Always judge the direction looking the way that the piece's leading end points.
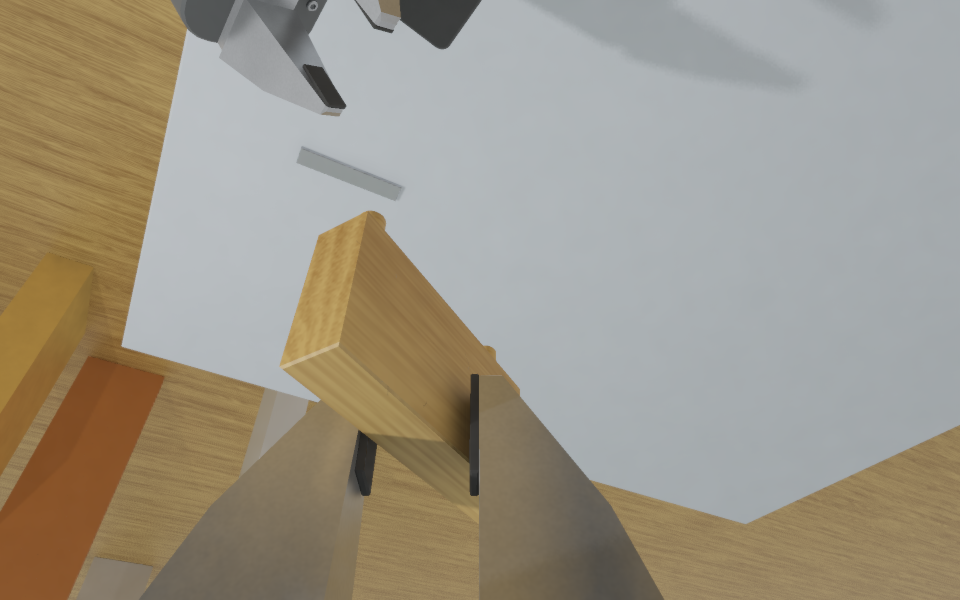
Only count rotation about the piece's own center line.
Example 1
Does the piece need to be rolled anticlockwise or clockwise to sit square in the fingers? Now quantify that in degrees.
30° clockwise

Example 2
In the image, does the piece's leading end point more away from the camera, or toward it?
Away
